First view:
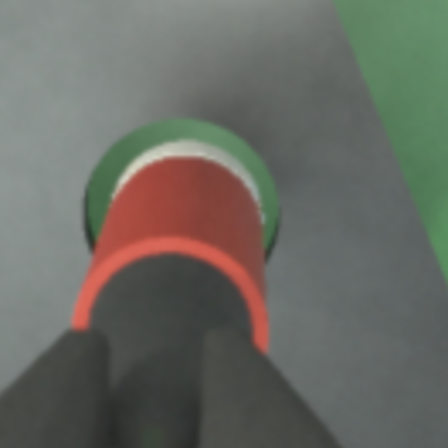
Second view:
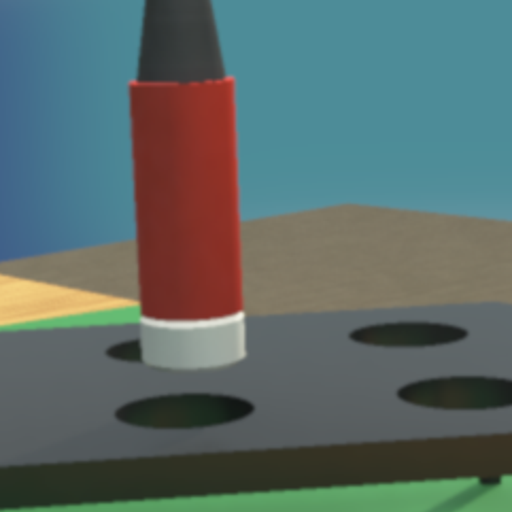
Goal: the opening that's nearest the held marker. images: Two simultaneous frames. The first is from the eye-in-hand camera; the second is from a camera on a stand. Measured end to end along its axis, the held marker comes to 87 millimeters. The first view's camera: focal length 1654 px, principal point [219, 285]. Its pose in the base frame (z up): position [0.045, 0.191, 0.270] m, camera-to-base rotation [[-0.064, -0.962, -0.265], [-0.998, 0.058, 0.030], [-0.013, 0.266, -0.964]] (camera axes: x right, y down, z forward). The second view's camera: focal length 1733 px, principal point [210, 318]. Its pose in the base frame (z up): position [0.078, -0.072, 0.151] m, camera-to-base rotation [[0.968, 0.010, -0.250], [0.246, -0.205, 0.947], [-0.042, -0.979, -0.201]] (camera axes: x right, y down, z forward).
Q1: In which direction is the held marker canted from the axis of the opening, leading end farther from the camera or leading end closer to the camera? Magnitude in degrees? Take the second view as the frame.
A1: 0 deg
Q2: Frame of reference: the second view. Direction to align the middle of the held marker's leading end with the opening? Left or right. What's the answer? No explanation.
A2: left
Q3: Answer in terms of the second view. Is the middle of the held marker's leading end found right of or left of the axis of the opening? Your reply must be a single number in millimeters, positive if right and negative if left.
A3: 1.9
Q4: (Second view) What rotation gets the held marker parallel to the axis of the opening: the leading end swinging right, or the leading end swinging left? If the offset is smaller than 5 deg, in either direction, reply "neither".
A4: neither
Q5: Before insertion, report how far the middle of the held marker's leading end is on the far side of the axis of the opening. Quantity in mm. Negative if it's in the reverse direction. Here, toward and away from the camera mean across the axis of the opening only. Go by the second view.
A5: -1.8
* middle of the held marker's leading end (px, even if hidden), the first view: [187, 213]
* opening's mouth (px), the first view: [180, 216]
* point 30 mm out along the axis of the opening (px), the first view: [170, 282]
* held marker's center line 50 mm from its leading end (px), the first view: [168, 344]
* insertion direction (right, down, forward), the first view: [0.01, -0.27, 0.96]
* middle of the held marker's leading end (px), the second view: [193, 362]
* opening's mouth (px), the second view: [184, 410]
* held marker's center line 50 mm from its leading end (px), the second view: [180, 59]
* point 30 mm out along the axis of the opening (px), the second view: [176, 234]
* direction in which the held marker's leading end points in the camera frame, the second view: [0.04, 0.98, 0.20]
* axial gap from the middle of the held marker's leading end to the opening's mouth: 8.7 mm
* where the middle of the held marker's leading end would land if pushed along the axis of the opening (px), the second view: [196, 412]
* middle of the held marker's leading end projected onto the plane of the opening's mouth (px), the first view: [189, 196]
